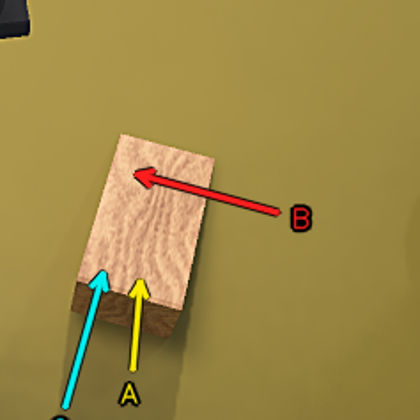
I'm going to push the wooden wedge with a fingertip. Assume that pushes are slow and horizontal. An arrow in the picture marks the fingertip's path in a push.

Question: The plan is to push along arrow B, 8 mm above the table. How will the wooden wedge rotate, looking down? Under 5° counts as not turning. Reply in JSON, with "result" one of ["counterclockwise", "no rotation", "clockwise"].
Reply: {"result": "counterclockwise"}
